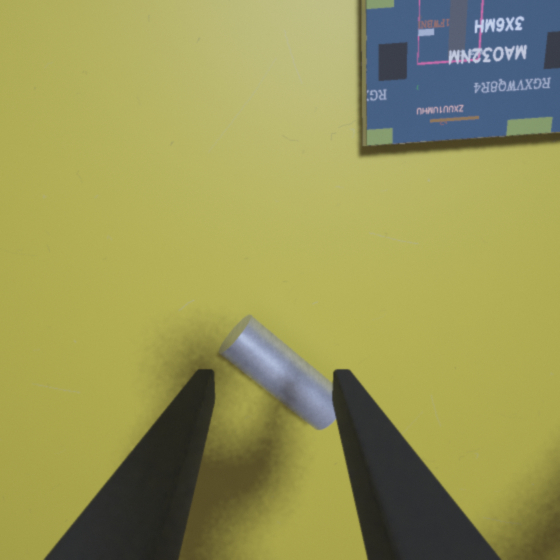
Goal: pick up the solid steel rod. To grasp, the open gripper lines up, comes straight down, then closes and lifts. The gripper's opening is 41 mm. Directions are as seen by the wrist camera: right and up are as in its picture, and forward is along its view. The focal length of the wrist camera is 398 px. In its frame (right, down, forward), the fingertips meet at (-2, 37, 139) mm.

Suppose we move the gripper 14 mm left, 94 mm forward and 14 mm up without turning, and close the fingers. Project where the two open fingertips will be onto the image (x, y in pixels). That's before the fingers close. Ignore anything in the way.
(217, 319) and (287, 319)

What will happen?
It slips out as the fingers close.
